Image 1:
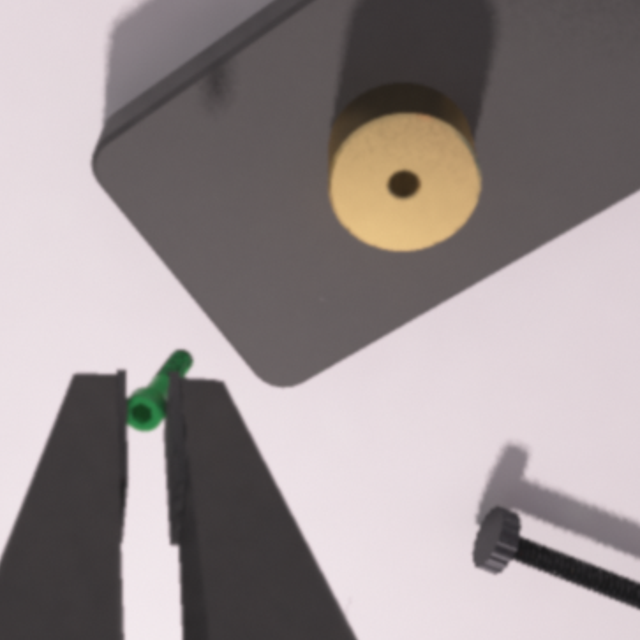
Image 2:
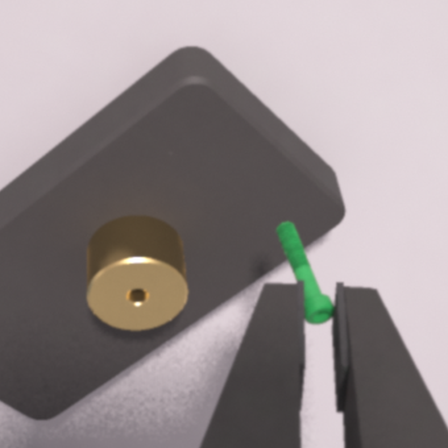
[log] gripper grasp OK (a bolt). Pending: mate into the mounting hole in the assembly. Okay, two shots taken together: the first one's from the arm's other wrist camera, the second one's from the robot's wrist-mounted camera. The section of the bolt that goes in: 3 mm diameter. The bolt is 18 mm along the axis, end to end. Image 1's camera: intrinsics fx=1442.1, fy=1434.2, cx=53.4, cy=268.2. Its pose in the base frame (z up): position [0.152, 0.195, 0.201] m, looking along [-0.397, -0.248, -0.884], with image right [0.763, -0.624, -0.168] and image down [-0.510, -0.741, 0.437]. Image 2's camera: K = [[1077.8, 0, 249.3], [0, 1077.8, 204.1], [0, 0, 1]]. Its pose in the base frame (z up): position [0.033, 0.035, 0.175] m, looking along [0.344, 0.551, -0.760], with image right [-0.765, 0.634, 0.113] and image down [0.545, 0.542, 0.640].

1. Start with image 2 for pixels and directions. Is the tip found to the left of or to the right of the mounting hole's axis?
Right
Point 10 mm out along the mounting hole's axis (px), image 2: [139, 338]
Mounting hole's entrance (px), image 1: [403, 185]
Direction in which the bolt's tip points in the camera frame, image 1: [0.33, -0.28, 0.90]
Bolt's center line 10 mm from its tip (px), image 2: [304, 276]
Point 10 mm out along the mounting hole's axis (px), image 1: [408, 219]
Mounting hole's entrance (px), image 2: [137, 296]
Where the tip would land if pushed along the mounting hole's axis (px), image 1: [188, 325]
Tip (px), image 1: [182, 359]
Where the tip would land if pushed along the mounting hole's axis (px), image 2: [277, 192]
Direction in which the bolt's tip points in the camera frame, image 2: [-0.28, -0.72, 0.63]

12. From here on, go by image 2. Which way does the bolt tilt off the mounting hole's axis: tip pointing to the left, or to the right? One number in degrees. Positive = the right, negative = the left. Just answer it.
-9
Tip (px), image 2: [285, 228]

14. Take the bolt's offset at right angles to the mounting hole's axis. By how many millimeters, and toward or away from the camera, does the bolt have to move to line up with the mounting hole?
19.6 mm away from the camera.

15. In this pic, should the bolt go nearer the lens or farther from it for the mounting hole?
Farther

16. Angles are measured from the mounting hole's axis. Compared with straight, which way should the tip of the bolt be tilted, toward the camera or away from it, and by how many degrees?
Away from the camera, 9°
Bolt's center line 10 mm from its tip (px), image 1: [160, 389]

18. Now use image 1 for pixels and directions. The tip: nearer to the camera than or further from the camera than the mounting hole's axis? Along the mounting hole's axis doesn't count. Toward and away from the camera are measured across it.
Further
